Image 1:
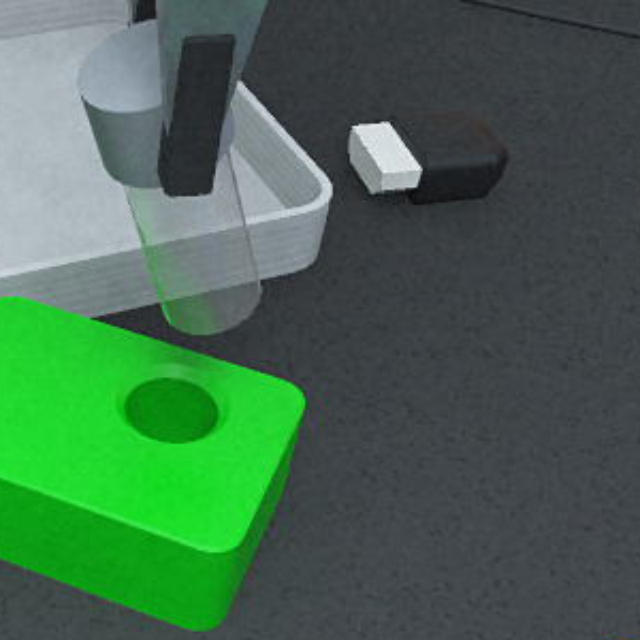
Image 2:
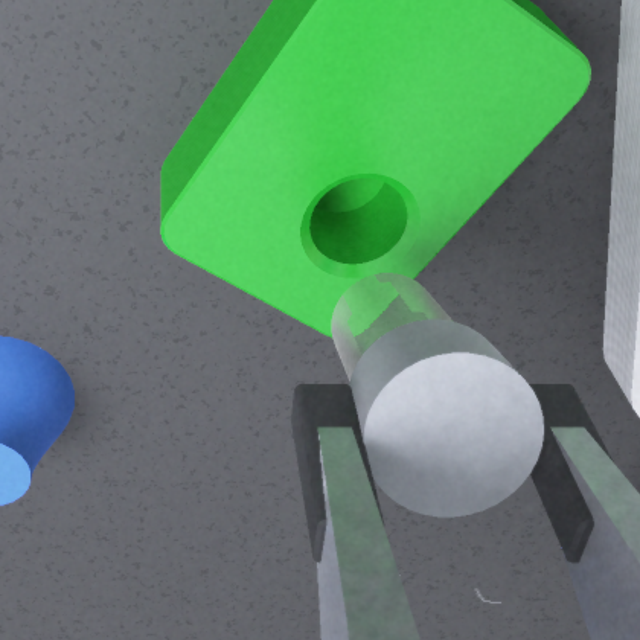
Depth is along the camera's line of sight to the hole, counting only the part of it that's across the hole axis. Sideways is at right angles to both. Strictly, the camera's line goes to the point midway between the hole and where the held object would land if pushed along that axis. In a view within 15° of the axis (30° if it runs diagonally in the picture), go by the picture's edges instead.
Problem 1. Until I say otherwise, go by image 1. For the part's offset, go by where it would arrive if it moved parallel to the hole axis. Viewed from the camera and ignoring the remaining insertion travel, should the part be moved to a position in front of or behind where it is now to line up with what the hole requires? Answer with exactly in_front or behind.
in_front
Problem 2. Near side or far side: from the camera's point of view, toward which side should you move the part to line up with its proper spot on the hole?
Near side
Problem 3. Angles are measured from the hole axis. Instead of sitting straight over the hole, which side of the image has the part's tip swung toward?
Right
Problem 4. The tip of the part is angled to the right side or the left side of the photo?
It is angled to the right side.
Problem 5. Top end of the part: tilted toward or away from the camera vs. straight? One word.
toward
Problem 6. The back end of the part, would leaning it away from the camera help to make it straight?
Yes
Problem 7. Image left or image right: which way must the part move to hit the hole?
Image left
